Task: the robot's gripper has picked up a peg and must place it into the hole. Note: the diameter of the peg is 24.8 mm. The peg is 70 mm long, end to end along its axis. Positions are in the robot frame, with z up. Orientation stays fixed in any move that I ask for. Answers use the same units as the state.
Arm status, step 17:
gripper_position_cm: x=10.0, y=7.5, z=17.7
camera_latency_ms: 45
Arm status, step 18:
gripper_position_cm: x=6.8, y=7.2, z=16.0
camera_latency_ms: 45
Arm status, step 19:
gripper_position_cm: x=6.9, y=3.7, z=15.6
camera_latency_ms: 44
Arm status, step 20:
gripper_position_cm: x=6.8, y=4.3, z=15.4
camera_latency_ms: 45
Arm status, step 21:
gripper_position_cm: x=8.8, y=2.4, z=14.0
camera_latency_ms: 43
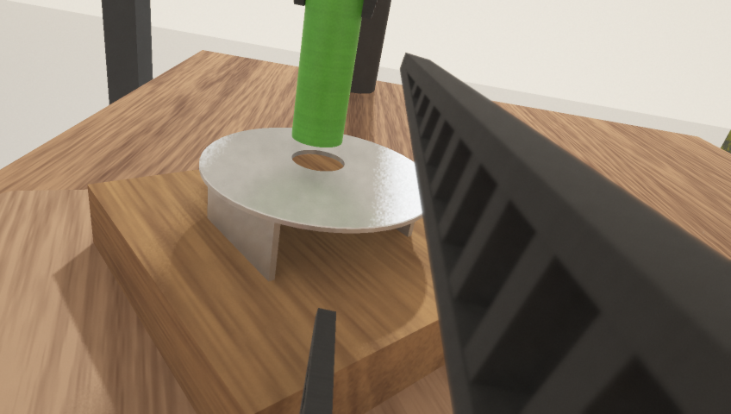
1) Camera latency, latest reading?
43 ms
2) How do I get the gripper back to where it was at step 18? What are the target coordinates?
x=6.8, y=7.2, z=16.0
